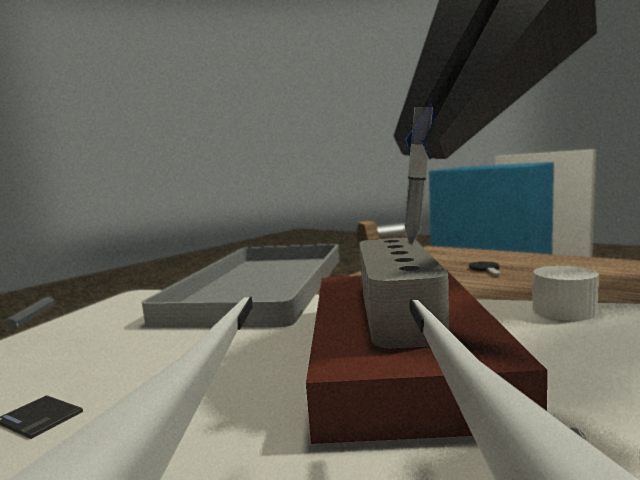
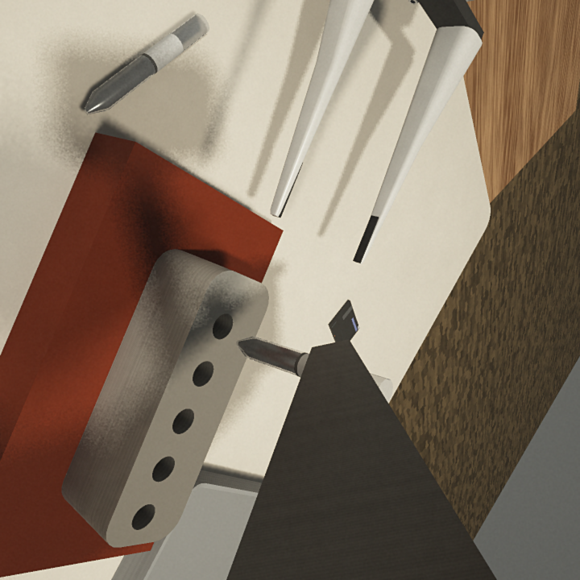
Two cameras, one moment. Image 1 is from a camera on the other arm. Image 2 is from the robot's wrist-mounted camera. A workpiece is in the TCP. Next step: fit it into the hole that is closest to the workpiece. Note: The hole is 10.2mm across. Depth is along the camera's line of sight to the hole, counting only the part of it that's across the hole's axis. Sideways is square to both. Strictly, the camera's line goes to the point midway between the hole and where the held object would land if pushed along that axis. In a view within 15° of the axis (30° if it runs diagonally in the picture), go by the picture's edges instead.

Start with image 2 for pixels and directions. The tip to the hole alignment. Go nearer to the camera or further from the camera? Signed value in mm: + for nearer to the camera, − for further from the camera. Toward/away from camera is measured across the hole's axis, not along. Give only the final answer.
-0.8
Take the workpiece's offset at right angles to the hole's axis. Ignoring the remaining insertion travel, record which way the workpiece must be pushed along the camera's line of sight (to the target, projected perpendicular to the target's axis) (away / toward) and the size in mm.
Away, 0.8 mm
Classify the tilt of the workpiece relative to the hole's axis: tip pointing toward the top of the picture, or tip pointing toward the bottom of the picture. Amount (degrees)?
6° down
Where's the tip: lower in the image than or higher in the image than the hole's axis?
lower
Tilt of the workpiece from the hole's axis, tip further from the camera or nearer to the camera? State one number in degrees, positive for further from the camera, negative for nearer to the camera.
7
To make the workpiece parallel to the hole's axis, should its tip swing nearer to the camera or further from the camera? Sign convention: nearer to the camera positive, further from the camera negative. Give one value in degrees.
7
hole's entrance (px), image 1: (409, 268)
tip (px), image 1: (410, 244)
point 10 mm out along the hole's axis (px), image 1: (409, 247)
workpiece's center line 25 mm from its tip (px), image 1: (415, 193)
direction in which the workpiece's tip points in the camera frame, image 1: [-0.04, 0.95, 0.30]
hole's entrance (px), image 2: (222, 326)
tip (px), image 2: (238, 343)
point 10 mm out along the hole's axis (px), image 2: (241, 335)
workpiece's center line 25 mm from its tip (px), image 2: (288, 359)
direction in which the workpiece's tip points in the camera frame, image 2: [-0.72, -0.16, 0.67]
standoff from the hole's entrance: 10.8 mm
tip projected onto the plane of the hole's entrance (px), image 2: (218, 332)
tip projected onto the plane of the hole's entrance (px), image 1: (411, 266)
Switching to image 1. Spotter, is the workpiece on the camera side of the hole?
No
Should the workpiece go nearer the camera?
Yes
